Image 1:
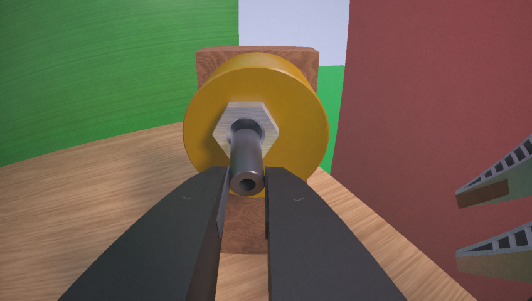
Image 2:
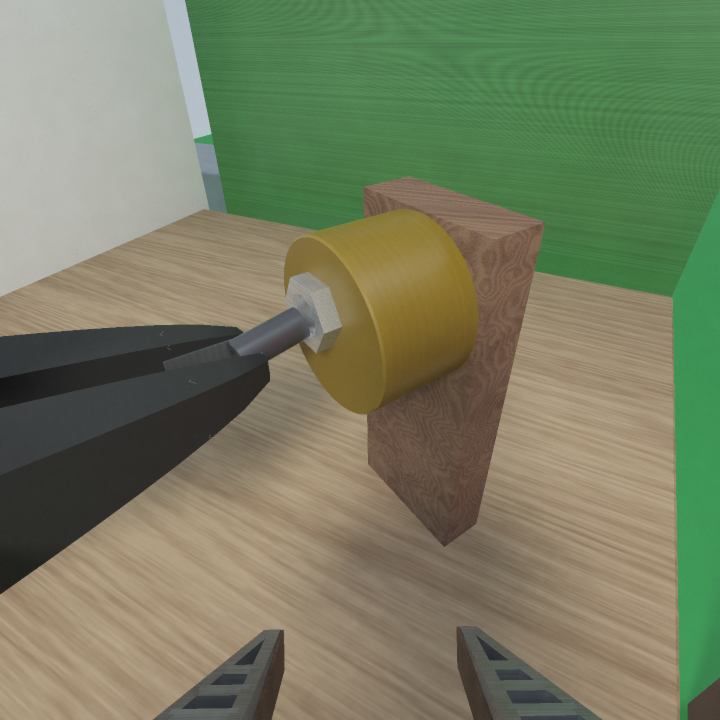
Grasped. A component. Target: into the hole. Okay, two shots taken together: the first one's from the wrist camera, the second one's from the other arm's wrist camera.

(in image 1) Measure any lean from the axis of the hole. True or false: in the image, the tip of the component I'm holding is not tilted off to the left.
False
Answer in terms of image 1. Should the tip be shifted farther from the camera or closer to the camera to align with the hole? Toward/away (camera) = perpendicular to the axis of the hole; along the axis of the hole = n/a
closer
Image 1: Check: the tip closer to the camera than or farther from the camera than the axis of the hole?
farther
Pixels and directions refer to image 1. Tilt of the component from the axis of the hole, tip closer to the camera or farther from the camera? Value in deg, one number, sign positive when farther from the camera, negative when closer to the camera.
-7
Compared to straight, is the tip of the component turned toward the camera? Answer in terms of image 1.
Yes
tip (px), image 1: (245, 141)
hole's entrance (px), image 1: (245, 134)
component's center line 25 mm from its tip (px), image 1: (246, 177)
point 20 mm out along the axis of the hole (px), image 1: (242, 156)
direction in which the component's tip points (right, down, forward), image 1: [-0.08, -0.60, 0.80]
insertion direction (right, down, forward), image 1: [0.00, -0.49, 0.87]
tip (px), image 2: (299, 322)
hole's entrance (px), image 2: (303, 315)
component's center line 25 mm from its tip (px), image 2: (246, 352)
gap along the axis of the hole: 2.1 mm
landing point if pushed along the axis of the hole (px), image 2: (304, 320)
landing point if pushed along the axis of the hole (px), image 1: (246, 139)
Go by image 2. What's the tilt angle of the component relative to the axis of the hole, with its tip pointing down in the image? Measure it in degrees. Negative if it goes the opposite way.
-9
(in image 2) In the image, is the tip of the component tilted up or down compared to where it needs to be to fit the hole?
up
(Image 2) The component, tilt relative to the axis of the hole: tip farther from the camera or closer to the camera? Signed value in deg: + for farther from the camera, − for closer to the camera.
-1
